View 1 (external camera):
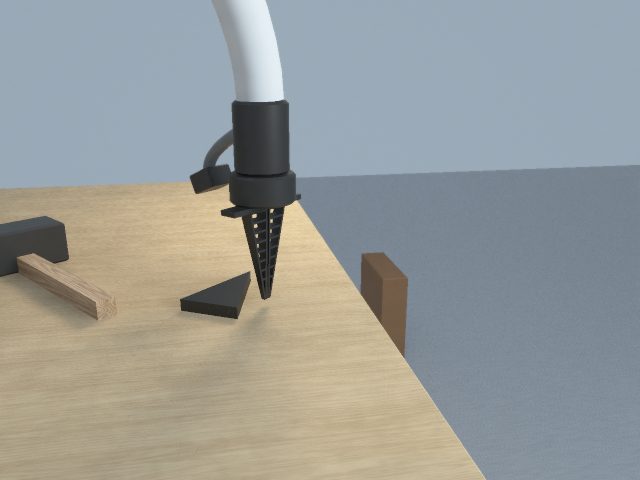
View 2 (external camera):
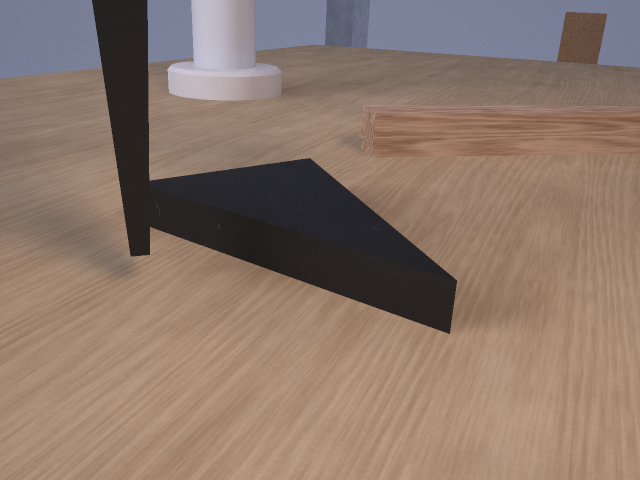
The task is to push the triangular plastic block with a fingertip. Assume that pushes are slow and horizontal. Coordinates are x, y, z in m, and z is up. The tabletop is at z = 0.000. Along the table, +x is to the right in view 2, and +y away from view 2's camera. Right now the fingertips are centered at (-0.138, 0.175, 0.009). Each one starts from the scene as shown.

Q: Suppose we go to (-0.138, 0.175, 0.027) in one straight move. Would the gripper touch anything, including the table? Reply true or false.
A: false

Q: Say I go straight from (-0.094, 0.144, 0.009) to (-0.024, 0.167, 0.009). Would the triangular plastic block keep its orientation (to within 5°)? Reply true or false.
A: false

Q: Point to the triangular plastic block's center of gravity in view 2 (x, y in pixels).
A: (284, 216)
